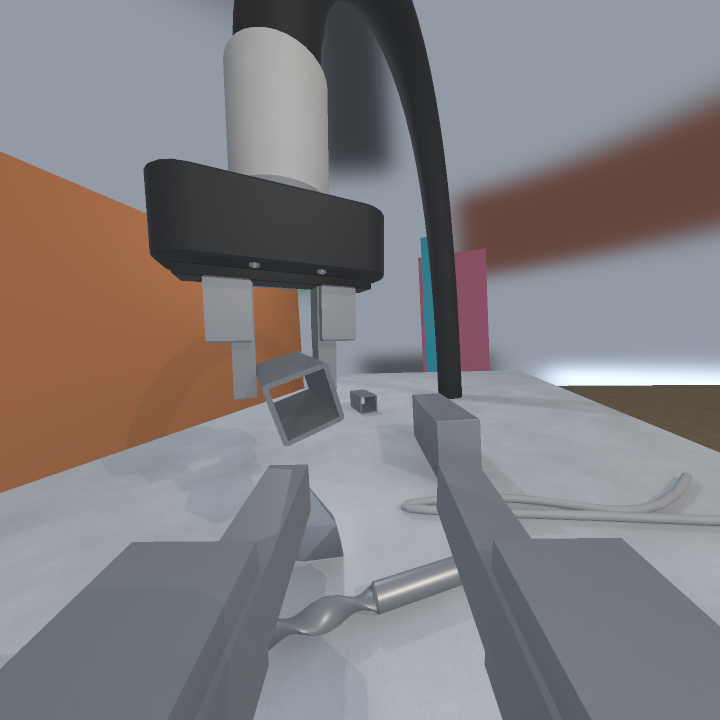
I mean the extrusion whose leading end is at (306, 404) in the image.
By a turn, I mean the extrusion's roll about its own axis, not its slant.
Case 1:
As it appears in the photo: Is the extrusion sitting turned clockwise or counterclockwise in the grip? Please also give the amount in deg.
counterclockwise, 17°
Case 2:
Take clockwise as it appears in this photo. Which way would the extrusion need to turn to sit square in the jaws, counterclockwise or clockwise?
clockwise
